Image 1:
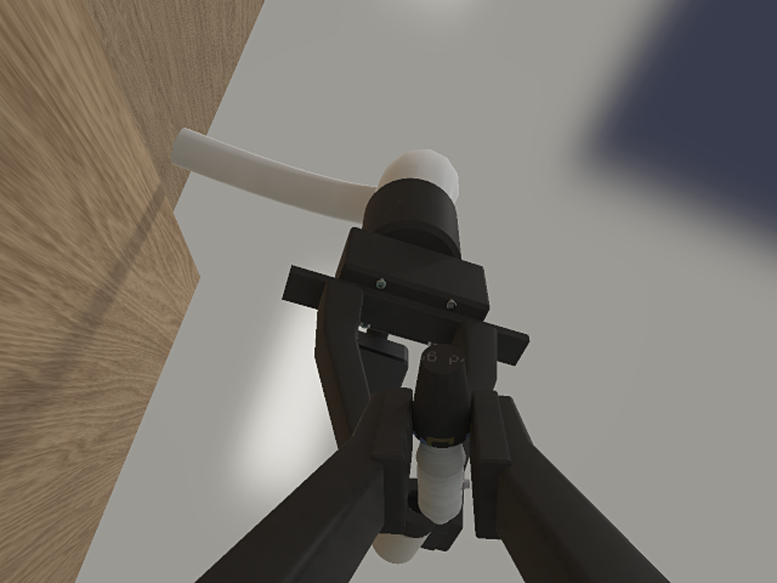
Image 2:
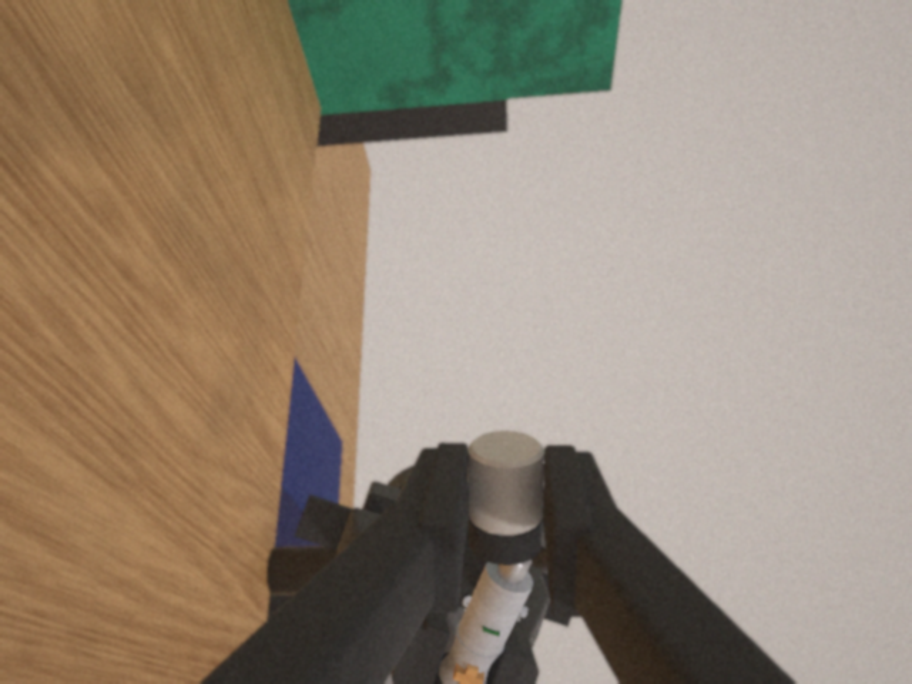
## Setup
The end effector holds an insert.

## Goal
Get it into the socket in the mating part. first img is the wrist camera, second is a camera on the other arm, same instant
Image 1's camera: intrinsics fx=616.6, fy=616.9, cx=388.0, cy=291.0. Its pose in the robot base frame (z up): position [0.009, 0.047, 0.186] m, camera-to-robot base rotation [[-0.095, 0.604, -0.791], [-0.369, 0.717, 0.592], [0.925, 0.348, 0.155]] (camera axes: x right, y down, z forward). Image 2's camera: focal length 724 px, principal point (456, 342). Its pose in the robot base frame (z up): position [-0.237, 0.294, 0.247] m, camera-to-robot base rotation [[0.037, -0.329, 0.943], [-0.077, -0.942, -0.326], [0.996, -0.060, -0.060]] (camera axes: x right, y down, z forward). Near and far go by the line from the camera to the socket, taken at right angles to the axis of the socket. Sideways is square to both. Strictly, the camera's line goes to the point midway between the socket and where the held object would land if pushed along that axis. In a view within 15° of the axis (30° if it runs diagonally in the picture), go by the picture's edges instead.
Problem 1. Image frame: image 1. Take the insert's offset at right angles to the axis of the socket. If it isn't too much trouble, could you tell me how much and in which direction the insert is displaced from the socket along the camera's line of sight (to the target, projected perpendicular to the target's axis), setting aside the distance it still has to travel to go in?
6.3 mm toward the camera

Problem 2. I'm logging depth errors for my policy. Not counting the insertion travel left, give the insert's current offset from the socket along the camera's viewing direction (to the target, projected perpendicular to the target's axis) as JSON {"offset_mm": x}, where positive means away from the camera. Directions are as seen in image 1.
{"offset_mm": -6.3}

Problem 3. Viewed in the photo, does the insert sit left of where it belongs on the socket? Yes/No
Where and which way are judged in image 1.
No

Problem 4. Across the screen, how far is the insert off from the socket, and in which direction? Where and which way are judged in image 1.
7.0 mm to the right
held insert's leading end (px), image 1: (439, 513)
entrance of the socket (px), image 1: (418, 501)
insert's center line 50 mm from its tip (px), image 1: (441, 392)
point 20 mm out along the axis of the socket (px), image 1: (442, 463)
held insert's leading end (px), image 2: (518, 555)
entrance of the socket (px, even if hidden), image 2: (505, 543)
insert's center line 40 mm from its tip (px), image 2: (461, 677)
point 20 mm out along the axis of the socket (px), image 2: (504, 617)
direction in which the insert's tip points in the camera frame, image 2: [0.34, -0.88, -0.34]
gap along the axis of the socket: 9.5 mm
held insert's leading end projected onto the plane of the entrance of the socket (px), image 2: (519, 520)
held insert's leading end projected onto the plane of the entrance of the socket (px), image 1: (428, 530)

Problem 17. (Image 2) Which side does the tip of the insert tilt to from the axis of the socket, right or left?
right

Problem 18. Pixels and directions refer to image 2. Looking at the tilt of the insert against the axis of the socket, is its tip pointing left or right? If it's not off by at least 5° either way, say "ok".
right
